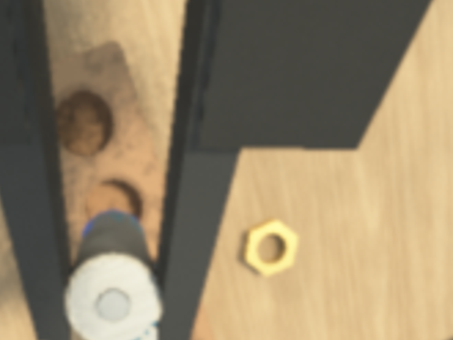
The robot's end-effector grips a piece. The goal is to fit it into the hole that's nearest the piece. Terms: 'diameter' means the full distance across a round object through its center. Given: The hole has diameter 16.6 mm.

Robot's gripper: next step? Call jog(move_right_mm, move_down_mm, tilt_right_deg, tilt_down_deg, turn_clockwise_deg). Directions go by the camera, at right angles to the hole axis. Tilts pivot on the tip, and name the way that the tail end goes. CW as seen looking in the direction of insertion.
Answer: jog(0.2, -0.8, 0, 0, 0)
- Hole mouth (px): (114, 210)
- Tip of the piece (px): (113, 244)
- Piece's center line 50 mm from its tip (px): (113, 303)
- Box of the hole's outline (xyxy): [85, 179, 143, 240]

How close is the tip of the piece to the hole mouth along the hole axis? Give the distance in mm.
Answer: Can't tell exactly from nearly end-on: about 37 to 58 mm. A side view would settle it.
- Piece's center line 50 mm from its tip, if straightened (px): (113, 302)
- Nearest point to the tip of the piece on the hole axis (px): (114, 240)
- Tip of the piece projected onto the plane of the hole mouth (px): (113, 213)
